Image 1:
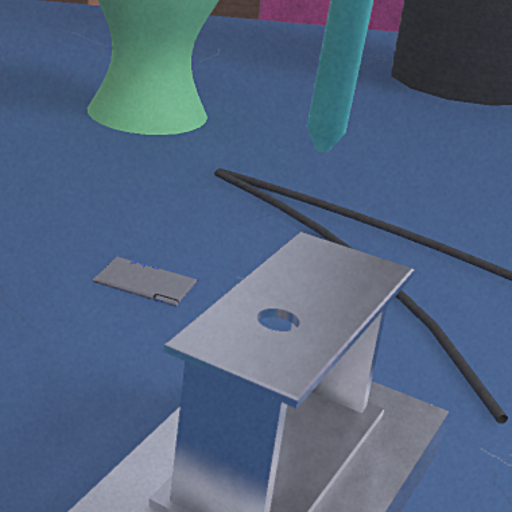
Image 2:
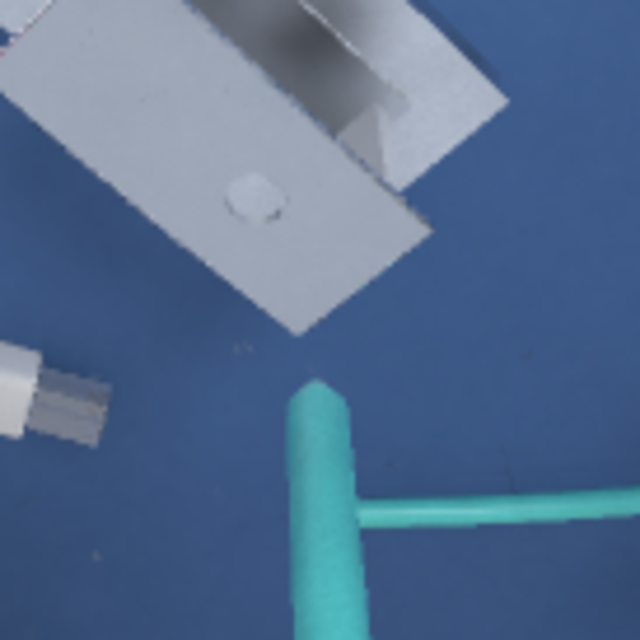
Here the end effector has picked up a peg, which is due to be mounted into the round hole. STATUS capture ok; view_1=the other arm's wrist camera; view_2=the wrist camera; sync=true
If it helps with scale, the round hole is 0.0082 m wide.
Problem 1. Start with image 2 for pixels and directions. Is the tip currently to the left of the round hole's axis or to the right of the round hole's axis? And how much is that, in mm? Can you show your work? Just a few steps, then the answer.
Tip at x=315, y=388, round hole at x=255, y=200
Gap along the axis ≈ 38.4 mm
Pushed straight in, it lands at x=309, y=200
Its miss has a component of 54.0 px right
Scale that way ≈ 7.48 px/mm
Offset = 54.0 / 7.48 = 7.2 mm
Answer: right, 7.2 mm

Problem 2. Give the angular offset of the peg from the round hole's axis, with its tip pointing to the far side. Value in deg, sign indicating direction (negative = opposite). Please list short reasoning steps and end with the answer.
If it were straight, the peg would be seen about 41° from end-on
It's seen about 40° from end-on
Its tail end leans 41 - 40 = 1° to the near side, so its tip points to the far side
Answer: 1

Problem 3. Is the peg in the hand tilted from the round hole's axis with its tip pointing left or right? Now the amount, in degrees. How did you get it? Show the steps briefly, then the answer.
Tip at x=315, y=388
30 mm back along its center line: x=329, y=598
If it were straight, that would be at x=321, y=604
The difference has a component of 7.9 px right
At about 11.38 px/mm, that's 7.9 / 11.38 = 0.7 mm
Its tail end leans asin(0.7 / 30) = 1° that way, so its tip points left
Answer: left, 1°
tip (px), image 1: x=321, y=149
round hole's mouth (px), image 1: x=278, y=319
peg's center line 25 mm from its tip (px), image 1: x=350, y=5
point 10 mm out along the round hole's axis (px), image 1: x=285, y=274
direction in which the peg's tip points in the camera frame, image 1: [-0.07, 0.90, 0.44]
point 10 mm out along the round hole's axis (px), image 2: x=254, y=241
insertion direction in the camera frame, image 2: [-0.01, -0.39, 0.92]
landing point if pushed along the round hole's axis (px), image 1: x=291, y=340
